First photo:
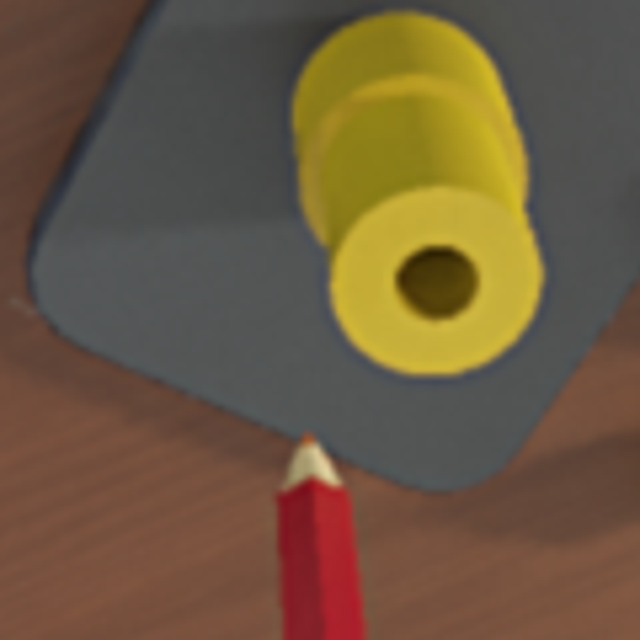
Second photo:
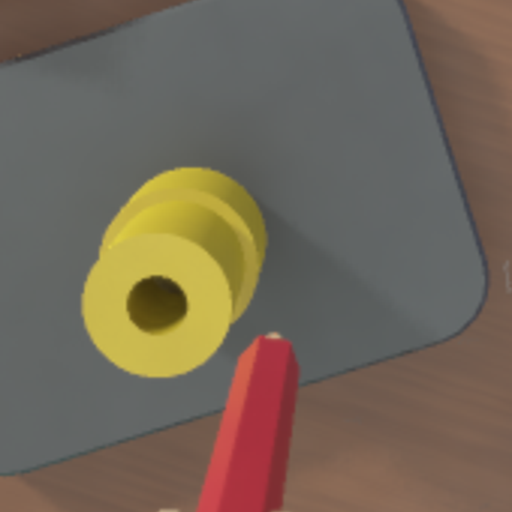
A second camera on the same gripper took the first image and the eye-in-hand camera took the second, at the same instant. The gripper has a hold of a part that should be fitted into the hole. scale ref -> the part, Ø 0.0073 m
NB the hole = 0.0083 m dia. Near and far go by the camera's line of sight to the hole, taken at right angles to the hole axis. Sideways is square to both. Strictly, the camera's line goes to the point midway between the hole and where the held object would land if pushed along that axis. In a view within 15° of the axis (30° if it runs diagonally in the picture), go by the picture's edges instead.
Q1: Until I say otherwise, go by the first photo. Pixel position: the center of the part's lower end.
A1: x=307, y=436

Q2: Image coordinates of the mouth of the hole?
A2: x=437, y=283

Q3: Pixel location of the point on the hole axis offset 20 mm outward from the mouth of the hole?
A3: x=461, y=391

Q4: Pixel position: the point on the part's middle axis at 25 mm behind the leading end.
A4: x=320, y=601

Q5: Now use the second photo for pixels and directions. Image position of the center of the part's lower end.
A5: x=275, y=335

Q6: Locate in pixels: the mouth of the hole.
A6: x=157, y=305

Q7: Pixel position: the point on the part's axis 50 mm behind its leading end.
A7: x=244, y=487

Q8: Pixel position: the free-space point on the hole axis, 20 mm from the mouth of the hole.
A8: x=133, y=348

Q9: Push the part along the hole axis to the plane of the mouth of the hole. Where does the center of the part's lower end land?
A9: x=280, y=314

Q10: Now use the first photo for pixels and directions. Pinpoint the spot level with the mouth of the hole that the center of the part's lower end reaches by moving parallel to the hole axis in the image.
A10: x=302, y=381

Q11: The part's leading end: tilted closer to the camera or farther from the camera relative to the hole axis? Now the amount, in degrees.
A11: 0°

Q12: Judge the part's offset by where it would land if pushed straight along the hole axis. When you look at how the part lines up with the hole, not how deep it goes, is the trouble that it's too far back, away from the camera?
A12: Yes

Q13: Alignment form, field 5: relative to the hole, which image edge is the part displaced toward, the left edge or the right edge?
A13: Left edge

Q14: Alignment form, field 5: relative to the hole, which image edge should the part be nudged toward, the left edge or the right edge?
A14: Right edge
